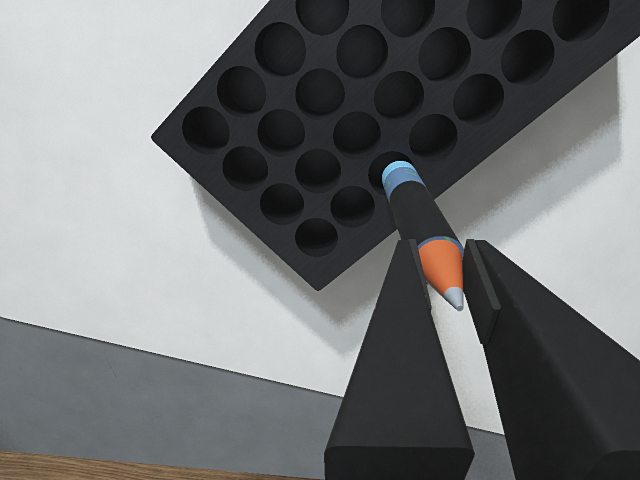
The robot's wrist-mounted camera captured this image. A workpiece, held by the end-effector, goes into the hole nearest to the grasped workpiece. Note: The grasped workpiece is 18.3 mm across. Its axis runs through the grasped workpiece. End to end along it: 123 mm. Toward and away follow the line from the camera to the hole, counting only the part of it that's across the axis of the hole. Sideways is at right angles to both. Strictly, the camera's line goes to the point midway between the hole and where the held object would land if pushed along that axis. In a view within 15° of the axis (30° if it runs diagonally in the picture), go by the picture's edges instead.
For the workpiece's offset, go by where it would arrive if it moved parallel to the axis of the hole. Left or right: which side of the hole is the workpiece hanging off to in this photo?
right
